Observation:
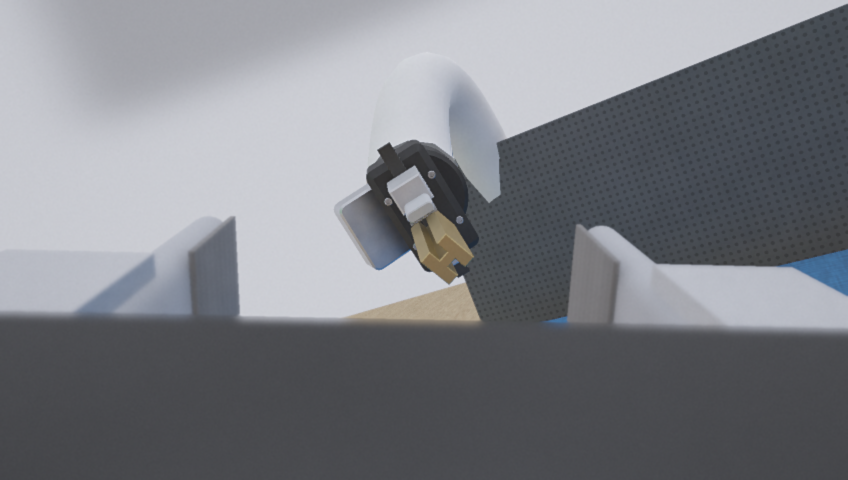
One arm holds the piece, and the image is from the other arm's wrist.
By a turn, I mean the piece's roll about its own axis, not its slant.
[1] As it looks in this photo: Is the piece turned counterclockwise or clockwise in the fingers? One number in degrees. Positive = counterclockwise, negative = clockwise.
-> 17.7

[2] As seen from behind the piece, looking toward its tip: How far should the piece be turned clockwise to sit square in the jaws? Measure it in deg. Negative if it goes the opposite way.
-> -17.7

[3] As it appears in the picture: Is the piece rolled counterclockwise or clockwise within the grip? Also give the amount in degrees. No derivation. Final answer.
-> counterclockwise, 17.7°

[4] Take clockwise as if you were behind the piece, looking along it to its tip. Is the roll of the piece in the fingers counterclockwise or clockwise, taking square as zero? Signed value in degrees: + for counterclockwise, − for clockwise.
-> -17.7
